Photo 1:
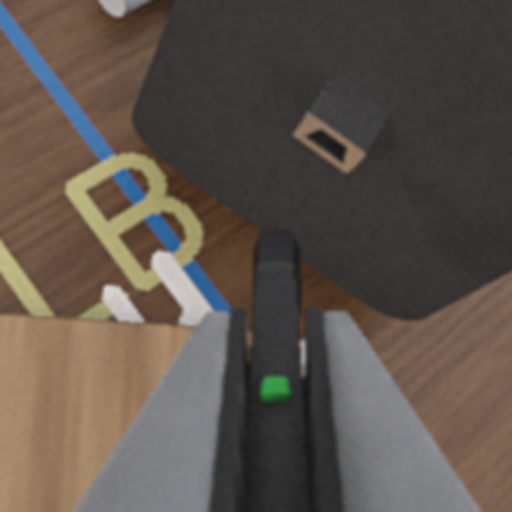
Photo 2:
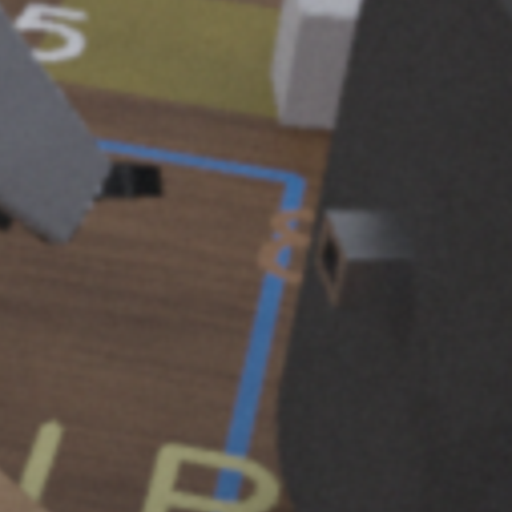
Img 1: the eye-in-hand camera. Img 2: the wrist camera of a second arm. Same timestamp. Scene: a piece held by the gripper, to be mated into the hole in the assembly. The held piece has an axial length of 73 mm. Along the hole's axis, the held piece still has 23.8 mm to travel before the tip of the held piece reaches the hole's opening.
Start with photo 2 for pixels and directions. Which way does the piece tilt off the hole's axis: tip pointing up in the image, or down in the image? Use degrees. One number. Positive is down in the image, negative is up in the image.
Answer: -2
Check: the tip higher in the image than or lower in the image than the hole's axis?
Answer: higher
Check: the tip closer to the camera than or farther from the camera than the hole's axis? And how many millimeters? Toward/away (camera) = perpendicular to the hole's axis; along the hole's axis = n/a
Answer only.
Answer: 5.9 mm closer
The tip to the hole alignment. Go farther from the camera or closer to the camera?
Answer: farther
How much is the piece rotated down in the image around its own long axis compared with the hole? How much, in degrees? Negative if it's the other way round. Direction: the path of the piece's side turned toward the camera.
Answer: -24
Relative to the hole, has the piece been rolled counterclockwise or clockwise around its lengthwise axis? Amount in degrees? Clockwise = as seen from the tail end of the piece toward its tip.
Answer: 24 deg counterclockwise
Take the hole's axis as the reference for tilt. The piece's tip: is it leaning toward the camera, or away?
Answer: away
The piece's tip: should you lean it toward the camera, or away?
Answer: toward
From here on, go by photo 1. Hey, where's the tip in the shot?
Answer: (276, 237)
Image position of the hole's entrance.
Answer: (328, 144)
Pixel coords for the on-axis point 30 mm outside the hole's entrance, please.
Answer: (227, 297)
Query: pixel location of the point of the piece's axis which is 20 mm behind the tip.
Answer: (276, 380)
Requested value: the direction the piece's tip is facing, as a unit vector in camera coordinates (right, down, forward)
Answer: [0.00, -0.80, 0.60]
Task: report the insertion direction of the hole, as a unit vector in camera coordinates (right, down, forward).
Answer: [0.49, -0.73, 0.49]
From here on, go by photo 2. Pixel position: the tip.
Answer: (149, 178)
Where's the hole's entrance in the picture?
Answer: (330, 259)
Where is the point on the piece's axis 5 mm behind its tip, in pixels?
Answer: (116, 179)
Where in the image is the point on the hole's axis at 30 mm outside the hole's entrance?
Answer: (88, 260)
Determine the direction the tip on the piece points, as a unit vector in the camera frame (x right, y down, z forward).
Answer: [0.80, -0.18, 0.58]
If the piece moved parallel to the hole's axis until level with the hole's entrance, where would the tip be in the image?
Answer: (348, 179)
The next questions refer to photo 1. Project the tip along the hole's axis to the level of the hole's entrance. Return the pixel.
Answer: (358, 111)
